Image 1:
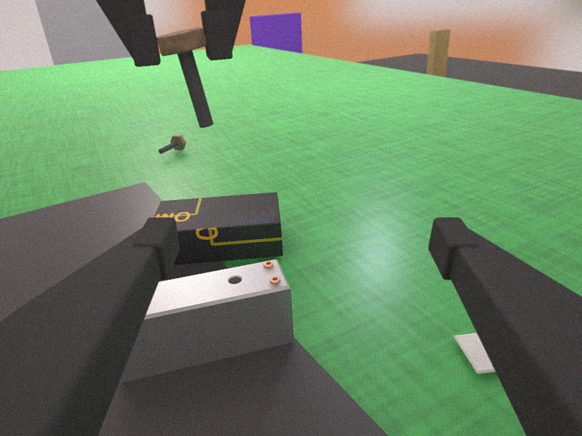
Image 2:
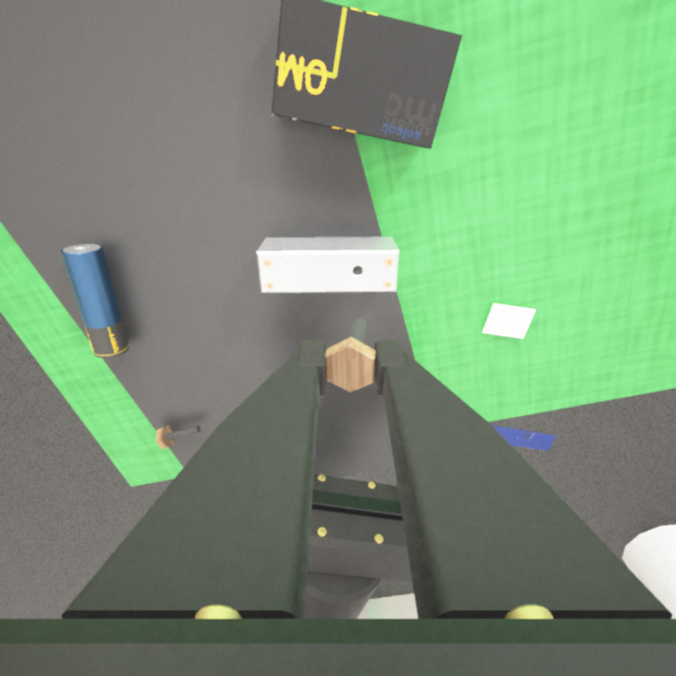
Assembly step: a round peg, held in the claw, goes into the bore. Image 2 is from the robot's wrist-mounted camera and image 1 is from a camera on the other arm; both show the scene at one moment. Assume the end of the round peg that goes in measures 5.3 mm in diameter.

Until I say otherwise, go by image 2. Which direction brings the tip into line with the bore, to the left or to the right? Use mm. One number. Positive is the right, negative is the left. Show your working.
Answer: Tip at (359, 324), bore at (357, 271)
Gap along the axis ≈ 69.2 mm
Pushed straight in, it lands at (353, 267)
Its miss has a component of 4.1 px to the left
Scale that way ≈ 1.84 px/mm
Offset = 4.1 / 1.84 = 2.2 mm
So: 2.2
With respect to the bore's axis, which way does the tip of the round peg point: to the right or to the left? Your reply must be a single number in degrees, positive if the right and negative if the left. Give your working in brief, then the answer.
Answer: Tip at (359, 324)
30 mm back along its center line: (350, 366)
If it were straight, that would be at (364, 366)
The difference has a component of 13.6 px to the left
At about 3.18 px/mm, that's 13.6 / 3.18 = 4.3 mm
Its rear end leans asin(4.3 / 30) = 8° that way, so its tip points to the right
So: 8
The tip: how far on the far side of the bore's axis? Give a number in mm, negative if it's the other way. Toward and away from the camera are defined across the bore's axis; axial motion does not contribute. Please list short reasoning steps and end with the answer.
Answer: Image 2: tip at (359, 324), bore at (357, 271)
Image 1: tip at (206, 125), bore at (234, 279)
Let g be the gap along the axis, d the offset away from image 2's camera, and s the offset to the right in image 2
s ≈ -2.2 mm
In image 2 it looks 20.0 mm out along the axis: 0.32 g + 0.95 d + 0.02 s = 20.0
In image 1 it looks 57.5 mm out along the axis: 0.82 g - 0.56 d + 0.12 s = 57.5
Solving: g = 69.0 mm, d = -2.1 mm
So: -2.1
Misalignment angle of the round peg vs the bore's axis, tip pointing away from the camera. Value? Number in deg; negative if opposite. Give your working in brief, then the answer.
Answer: Tip at (359, 324)
30 mm back along its center line: (350, 366)
If it were straight, that would be at (364, 366)
The difference has a component of 1.8 px nearer to the camera
At about 2.68 px/mm, that's 1.8 / 2.68 = 0.7 mm
Its rear end leans asin(0.7 / 30) = 1° that way, so its tip points further from the camera
So: 1
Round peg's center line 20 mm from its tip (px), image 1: (190, 70)
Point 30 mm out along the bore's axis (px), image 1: (226, 219)
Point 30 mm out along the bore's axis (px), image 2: (360, 291)
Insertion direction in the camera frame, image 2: [0.00, -0.49, 0.87]
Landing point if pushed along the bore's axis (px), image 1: (228, 278)
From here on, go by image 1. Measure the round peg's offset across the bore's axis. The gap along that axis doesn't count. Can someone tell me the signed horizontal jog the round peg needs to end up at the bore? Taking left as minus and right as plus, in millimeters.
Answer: +2.6 mm
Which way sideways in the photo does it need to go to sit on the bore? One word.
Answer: right
